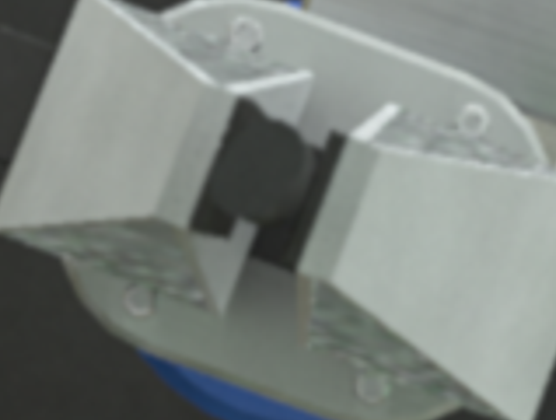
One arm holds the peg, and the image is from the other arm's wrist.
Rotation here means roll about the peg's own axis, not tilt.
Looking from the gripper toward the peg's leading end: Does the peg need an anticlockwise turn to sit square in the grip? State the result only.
No
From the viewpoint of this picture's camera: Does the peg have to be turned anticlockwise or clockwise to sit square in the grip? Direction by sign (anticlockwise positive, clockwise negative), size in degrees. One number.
18.9
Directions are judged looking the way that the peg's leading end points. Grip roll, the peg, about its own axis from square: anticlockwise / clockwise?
Anticlockwise
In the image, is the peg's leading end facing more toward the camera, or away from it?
Toward
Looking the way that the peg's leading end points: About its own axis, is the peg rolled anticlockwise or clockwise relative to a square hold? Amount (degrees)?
18.9° anticlockwise
